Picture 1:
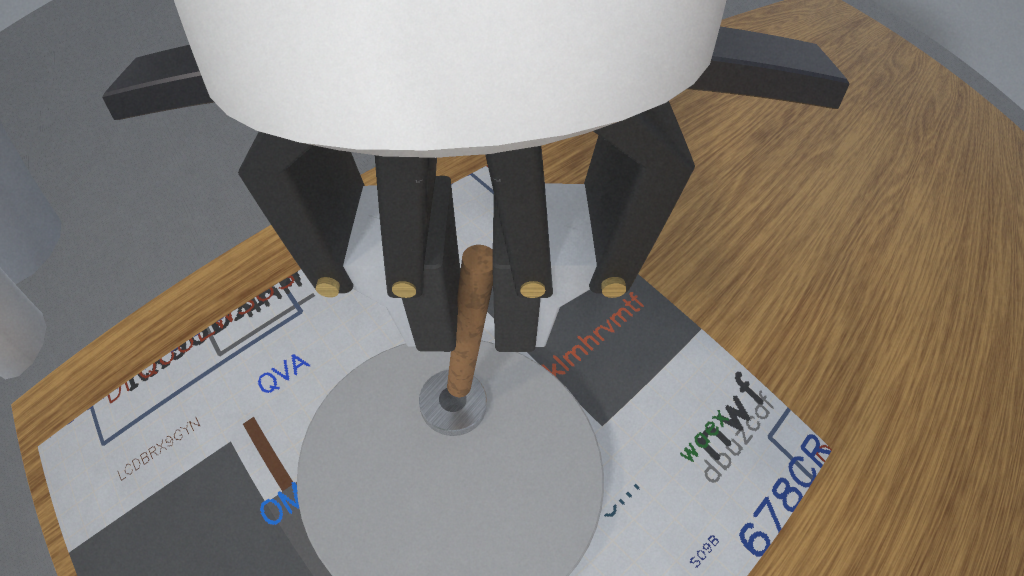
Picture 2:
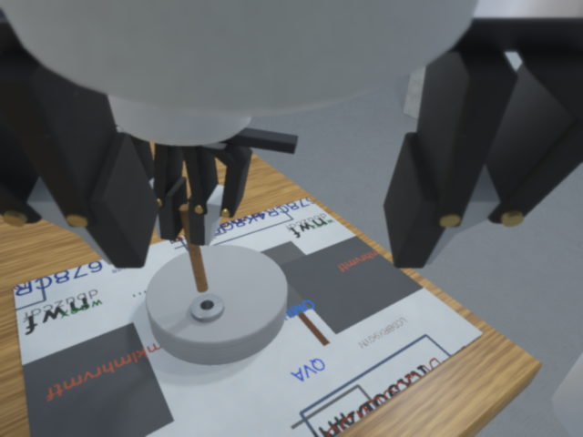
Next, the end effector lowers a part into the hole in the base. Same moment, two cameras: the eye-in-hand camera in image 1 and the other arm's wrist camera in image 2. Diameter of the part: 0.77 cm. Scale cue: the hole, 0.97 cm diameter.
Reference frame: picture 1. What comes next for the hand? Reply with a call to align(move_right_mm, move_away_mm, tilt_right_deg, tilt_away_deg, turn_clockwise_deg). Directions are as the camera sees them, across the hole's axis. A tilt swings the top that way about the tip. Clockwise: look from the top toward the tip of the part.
align(-2.3, 1.6, -5, 1, 0)
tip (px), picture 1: [459, 386]
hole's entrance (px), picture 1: [452, 399]
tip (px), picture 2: [202, 288]
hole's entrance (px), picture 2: [207, 305]
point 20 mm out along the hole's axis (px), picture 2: [204, 284]
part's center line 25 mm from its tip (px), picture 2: [196, 260]
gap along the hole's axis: 14 mm
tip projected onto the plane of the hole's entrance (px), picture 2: [204, 303]
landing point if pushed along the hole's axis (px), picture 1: [459, 403]
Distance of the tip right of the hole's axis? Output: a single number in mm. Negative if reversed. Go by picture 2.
-2
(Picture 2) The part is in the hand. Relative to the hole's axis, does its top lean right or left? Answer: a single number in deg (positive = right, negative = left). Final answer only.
-5
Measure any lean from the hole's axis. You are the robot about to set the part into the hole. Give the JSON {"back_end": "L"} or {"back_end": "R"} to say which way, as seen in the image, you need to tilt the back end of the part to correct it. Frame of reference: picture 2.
{"back_end": "R"}
